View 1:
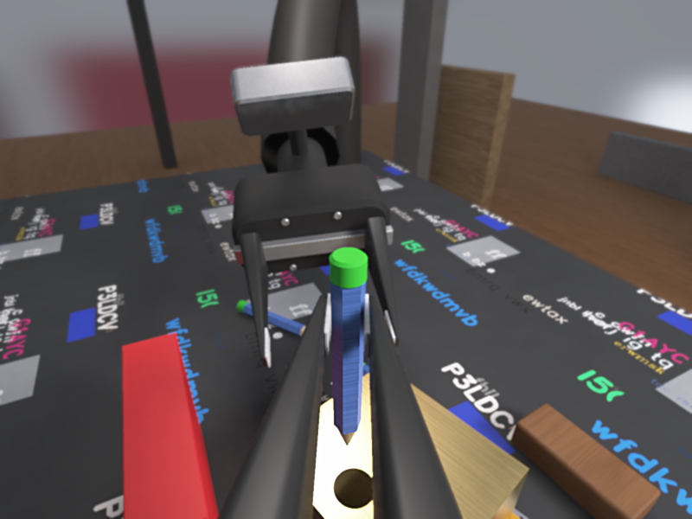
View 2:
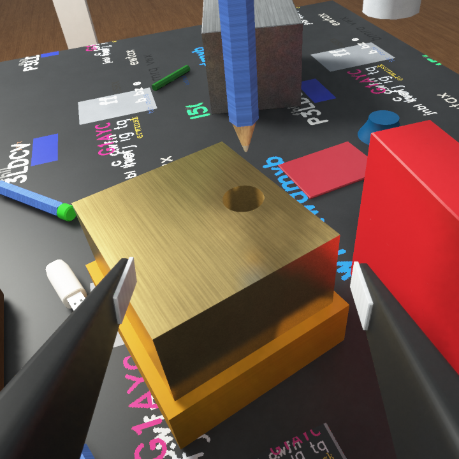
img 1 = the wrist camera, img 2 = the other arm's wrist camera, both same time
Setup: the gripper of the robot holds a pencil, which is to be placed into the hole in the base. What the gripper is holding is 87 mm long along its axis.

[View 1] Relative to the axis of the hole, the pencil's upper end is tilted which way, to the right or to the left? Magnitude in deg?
0°
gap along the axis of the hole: 25 mm
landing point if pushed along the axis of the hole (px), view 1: (346, 483)
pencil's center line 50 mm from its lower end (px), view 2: (237, 15)
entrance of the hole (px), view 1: (354, 487)
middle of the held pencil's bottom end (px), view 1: (347, 445)
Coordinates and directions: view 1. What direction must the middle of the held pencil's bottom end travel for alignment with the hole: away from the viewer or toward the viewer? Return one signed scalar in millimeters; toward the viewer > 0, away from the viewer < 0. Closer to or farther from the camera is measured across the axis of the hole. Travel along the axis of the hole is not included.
2
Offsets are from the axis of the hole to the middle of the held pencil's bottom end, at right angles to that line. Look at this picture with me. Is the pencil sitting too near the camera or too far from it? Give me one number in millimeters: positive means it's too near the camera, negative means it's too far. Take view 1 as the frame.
-2 mm
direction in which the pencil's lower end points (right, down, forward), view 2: [0.08, 0.74, 0.67]
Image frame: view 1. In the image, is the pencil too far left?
Yes
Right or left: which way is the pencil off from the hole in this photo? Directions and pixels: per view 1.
It's off to the left.
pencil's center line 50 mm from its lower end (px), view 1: (347, 350)
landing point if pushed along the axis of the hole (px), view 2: (249, 201)
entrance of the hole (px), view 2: (243, 198)
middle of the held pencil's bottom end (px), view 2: (246, 151)
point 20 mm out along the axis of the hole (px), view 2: (239, 159)
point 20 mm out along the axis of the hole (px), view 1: (354, 458)
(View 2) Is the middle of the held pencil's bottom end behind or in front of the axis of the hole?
in front
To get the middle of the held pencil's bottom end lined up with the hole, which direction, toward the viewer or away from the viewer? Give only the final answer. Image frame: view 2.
away
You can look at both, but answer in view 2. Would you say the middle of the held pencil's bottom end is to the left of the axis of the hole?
no
